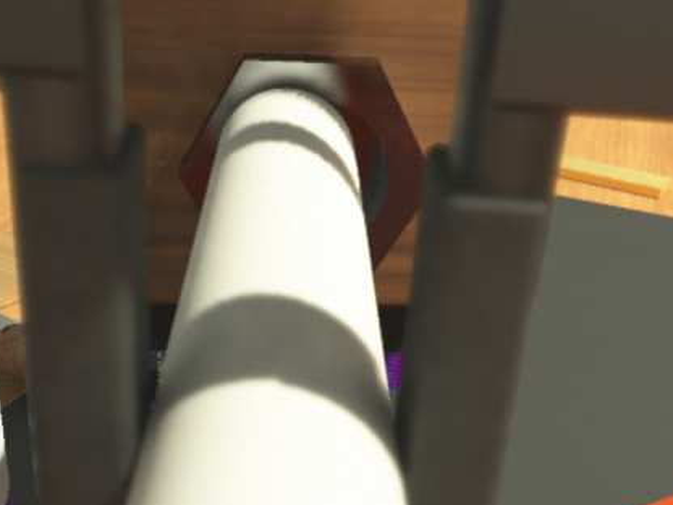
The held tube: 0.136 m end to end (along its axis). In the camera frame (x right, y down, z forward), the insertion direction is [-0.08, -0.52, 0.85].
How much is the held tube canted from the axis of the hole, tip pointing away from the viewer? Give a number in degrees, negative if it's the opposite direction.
+1
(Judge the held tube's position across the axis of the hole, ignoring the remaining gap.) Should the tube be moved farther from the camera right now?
Yes
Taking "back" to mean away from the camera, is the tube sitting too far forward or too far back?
too far forward
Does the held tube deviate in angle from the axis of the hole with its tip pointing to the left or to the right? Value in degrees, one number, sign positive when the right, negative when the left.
+3
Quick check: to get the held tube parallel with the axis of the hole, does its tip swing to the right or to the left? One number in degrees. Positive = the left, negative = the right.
+3
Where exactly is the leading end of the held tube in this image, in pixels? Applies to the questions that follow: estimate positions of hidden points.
[286, 158]
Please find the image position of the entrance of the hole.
[308, 179]
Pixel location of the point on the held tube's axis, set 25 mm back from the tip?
[284, 201]
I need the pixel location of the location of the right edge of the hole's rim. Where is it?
[387, 167]
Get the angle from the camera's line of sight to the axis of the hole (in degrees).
18
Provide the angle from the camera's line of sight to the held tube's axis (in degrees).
16
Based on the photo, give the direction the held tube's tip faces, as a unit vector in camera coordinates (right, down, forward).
[-0.03, -0.52, 0.86]
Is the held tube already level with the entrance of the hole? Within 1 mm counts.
No
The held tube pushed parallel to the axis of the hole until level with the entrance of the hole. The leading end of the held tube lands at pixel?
[285, 152]
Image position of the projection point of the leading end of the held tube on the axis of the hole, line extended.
[309, 185]
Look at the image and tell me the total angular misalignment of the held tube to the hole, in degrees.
3
